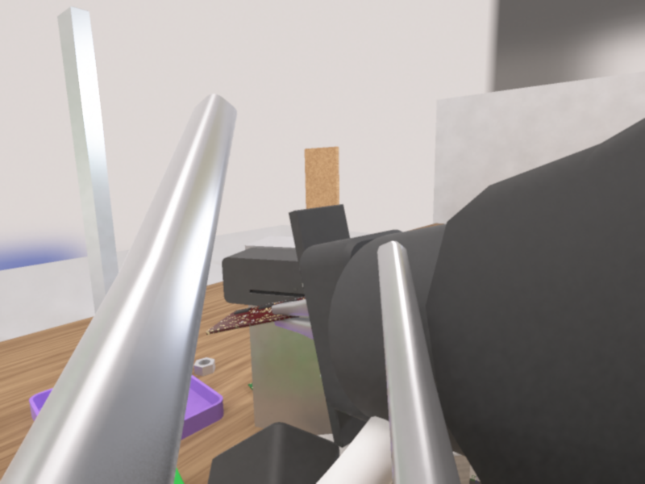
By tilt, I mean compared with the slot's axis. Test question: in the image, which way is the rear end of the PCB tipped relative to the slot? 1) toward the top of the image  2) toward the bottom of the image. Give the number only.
1

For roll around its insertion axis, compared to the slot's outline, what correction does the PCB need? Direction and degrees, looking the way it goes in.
Clockwise 12°

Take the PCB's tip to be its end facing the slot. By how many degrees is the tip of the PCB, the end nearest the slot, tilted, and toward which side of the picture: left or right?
17° to the left

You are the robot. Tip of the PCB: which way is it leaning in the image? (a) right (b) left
b

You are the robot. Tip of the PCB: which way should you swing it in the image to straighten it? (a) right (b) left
a
